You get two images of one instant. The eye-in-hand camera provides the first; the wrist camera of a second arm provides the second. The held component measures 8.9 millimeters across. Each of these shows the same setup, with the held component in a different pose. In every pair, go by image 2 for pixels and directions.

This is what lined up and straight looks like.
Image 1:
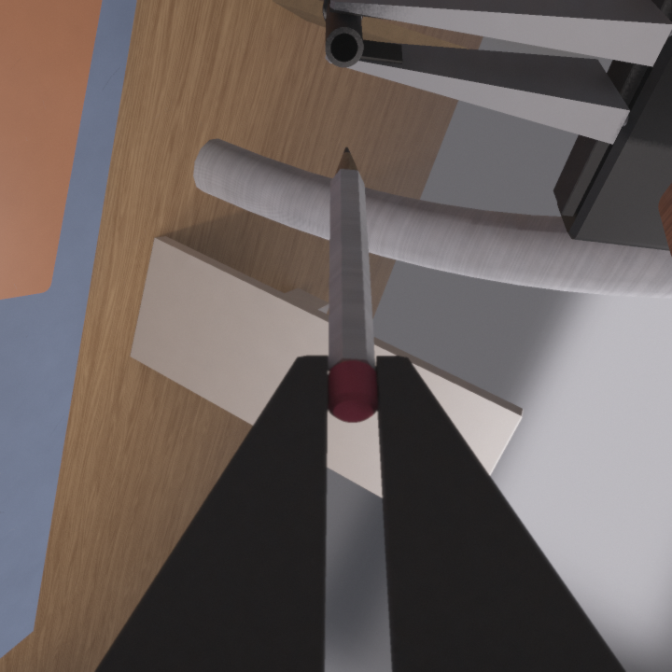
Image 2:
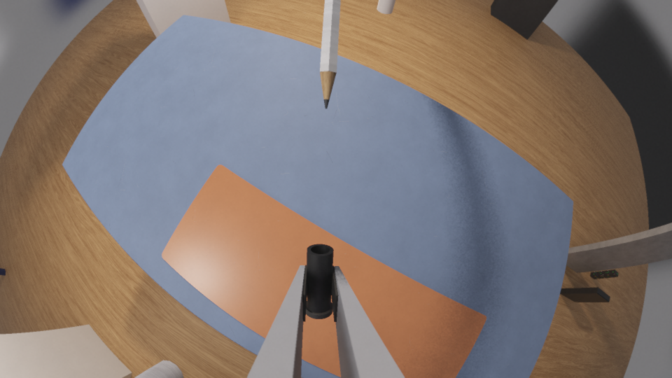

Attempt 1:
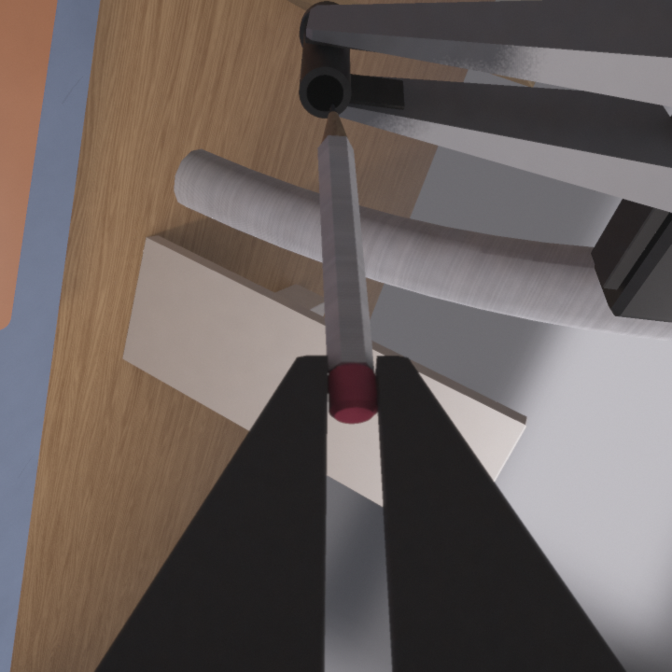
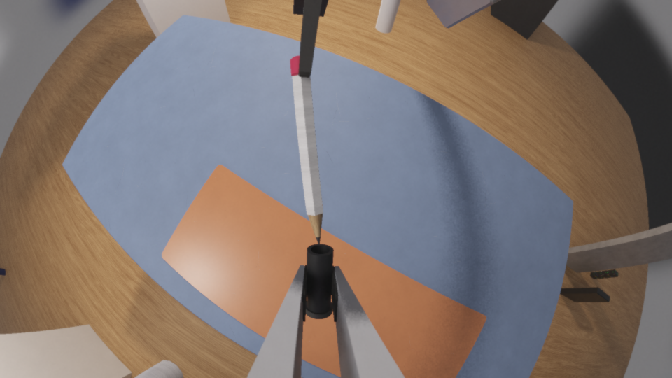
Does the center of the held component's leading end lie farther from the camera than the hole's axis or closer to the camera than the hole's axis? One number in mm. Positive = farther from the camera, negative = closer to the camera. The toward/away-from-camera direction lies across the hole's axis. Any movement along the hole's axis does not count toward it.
-2.1
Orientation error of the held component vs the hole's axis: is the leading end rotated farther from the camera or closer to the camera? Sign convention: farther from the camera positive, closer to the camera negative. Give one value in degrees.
4
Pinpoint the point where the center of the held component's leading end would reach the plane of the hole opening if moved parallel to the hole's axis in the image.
(318, 251)
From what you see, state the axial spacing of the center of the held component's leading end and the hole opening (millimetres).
4.5

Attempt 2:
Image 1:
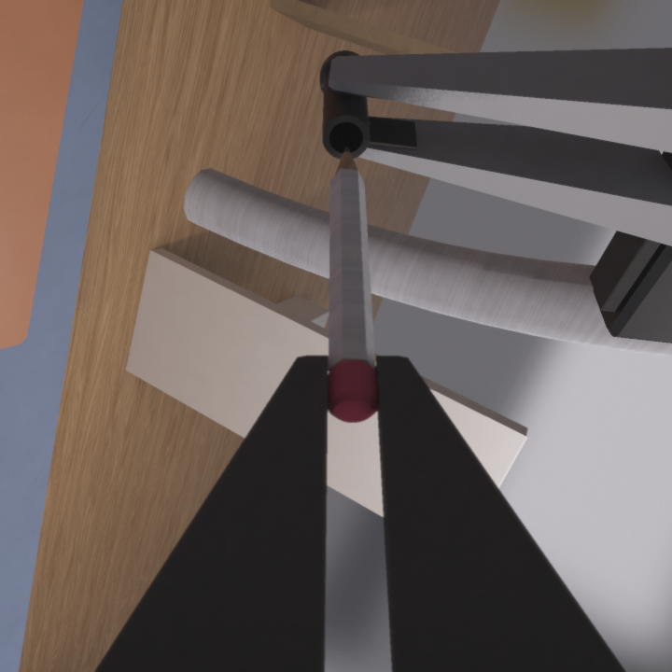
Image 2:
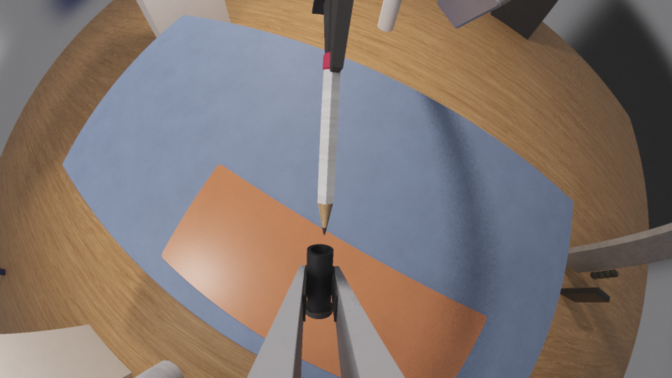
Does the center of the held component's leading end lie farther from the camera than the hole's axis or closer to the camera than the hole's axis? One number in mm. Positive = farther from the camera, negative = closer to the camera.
0.2
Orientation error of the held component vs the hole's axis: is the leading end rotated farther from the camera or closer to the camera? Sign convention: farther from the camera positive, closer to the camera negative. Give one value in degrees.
0
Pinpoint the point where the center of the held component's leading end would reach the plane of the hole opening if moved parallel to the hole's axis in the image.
(323, 249)
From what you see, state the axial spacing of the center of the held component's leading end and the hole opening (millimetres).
8.5
